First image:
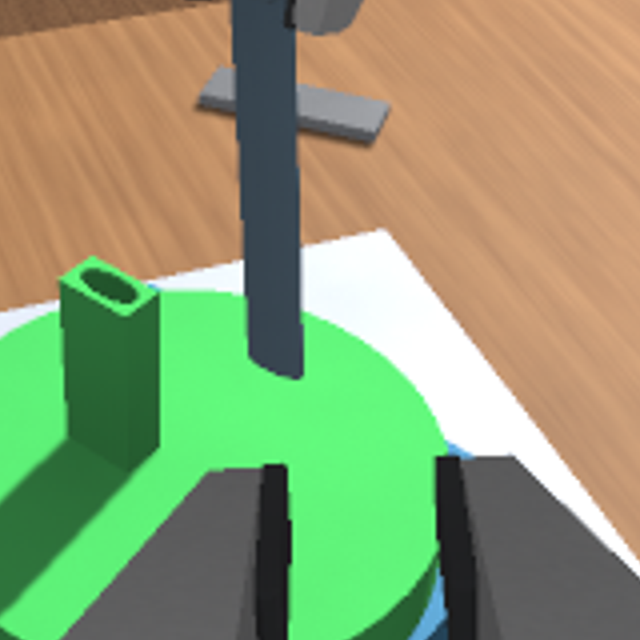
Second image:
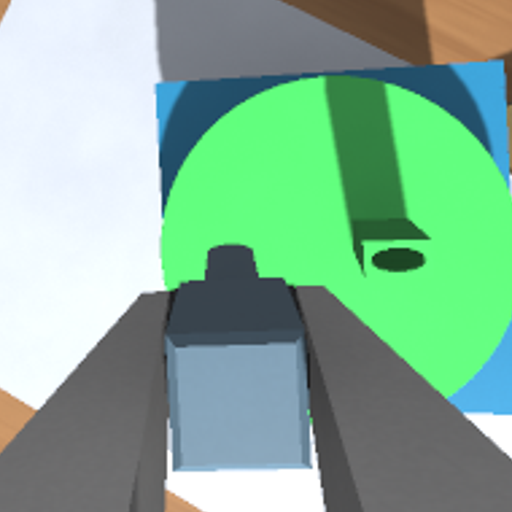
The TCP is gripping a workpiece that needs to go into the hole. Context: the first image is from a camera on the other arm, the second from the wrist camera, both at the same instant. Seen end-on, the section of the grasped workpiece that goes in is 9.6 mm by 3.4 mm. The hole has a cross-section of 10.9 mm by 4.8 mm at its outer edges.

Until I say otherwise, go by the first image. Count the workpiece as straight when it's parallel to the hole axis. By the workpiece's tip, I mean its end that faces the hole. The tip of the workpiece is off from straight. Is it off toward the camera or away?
toward

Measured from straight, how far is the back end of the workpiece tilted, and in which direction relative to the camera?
4°, away from the camera

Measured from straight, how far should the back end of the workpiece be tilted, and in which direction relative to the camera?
4°, toward the camera

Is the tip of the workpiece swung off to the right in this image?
Yes.

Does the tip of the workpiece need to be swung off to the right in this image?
No.

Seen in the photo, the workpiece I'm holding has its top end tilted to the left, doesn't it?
Yes

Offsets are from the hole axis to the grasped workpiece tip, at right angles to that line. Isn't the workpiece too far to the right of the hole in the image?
Yes

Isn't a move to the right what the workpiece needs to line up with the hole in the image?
No

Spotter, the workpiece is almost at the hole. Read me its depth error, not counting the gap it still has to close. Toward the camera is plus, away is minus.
+24 mm

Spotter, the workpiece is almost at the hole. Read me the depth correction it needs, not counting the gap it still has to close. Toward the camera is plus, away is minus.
-24 mm
